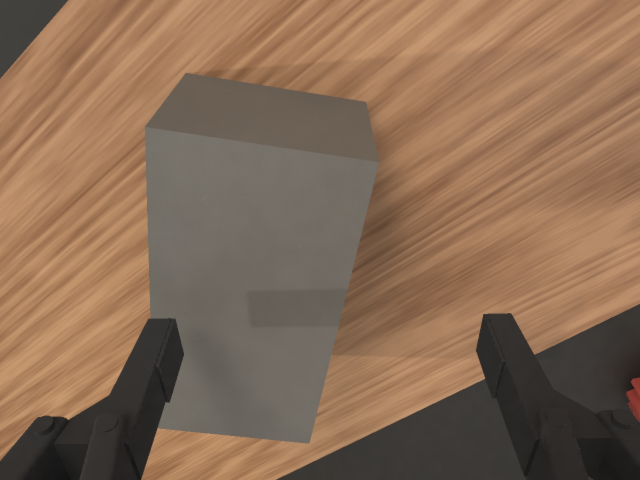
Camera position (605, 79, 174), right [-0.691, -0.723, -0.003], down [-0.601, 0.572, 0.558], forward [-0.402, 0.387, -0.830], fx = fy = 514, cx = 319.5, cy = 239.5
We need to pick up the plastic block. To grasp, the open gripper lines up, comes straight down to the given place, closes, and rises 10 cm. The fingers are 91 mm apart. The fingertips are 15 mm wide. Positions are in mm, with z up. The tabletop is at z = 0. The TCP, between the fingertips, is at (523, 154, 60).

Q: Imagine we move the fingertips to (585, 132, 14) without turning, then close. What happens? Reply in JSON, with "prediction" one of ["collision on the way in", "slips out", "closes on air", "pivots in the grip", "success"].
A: {"prediction": "slips out"}

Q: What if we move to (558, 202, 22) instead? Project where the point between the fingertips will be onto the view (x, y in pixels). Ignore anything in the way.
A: (171, 275)

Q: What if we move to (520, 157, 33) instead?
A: (328, 288)

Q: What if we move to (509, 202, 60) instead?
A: (256, 422)

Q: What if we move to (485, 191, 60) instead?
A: (327, 439)

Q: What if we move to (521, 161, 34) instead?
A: (319, 293)

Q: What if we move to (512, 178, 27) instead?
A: (301, 319)

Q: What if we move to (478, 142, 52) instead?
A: (444, 370)
